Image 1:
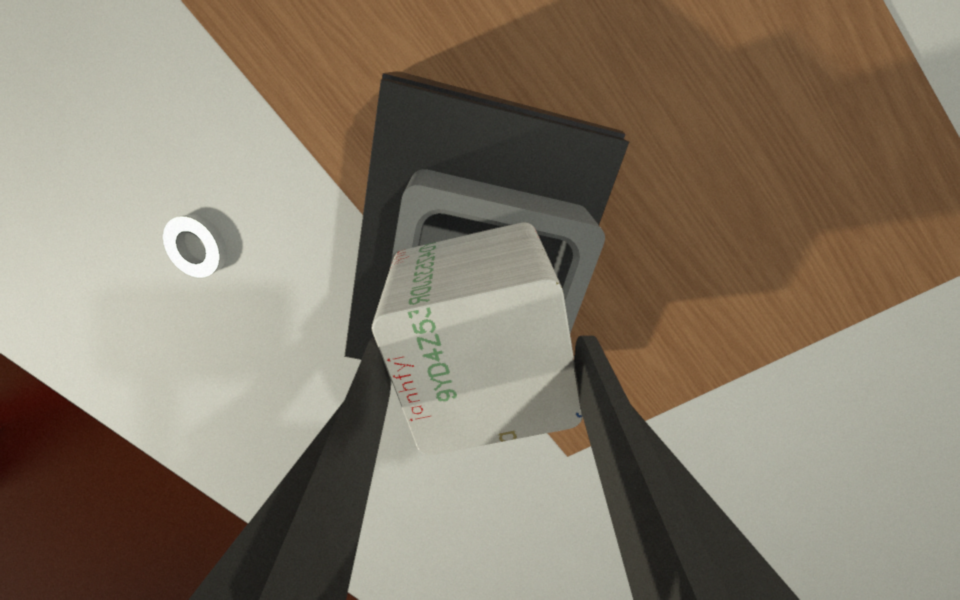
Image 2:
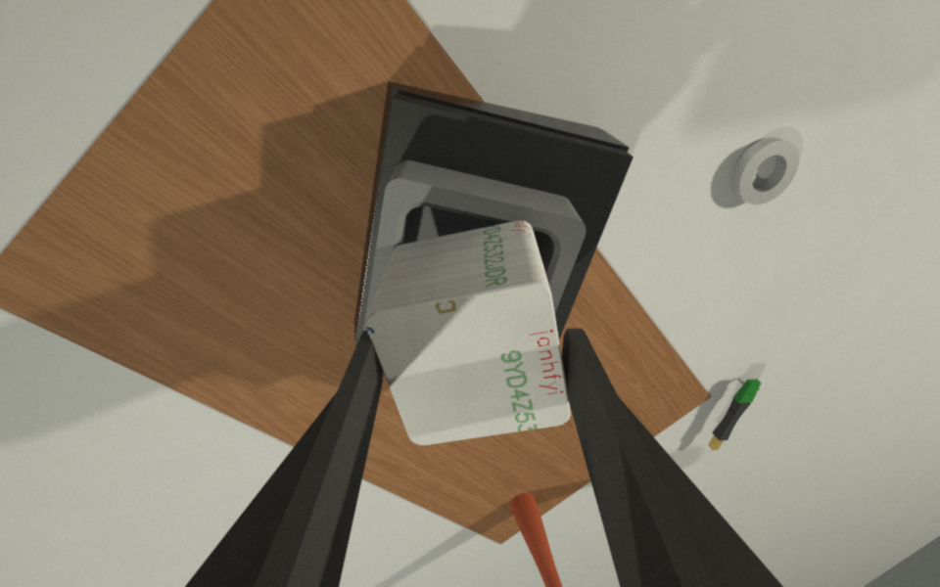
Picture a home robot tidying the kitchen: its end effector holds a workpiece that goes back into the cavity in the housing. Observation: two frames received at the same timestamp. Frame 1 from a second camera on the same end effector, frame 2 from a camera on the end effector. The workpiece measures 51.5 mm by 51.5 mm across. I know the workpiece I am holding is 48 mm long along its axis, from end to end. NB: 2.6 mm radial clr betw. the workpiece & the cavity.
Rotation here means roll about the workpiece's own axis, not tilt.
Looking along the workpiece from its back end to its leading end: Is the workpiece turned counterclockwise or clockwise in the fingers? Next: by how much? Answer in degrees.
Counterclockwise, 12°

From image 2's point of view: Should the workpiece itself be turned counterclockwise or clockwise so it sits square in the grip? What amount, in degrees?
Clockwise, 12°

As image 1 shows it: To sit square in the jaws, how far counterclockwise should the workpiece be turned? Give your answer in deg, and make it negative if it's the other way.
-12
